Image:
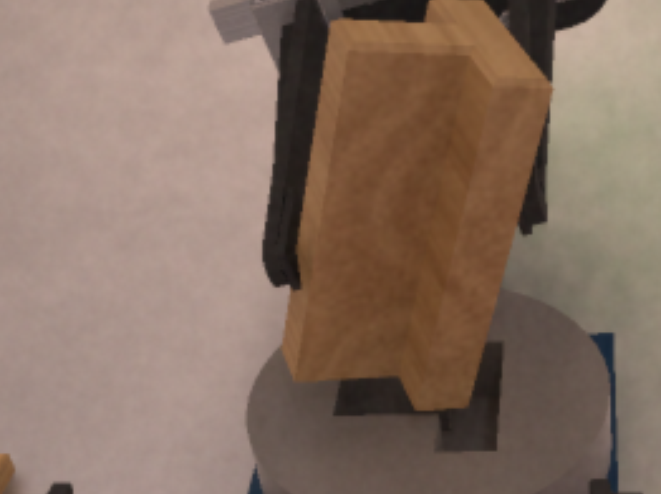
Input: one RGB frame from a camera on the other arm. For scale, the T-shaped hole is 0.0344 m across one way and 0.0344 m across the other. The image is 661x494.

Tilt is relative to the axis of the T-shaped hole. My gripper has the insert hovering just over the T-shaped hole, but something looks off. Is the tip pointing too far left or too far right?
Too far left.
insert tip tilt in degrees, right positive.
-17
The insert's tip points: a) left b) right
a
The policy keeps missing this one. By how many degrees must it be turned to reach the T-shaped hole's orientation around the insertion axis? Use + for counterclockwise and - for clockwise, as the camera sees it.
-24°
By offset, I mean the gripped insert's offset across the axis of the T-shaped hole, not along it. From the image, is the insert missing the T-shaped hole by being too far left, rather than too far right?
Yes
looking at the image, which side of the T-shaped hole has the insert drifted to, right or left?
left
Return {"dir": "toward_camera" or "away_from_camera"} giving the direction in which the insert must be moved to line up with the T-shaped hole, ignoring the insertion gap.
{"dir": "toward_camera"}
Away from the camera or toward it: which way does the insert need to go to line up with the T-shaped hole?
toward
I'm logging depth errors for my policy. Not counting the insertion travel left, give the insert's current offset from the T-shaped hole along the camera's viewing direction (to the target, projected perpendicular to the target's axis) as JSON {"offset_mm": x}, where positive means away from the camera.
{"offset_mm": 4}
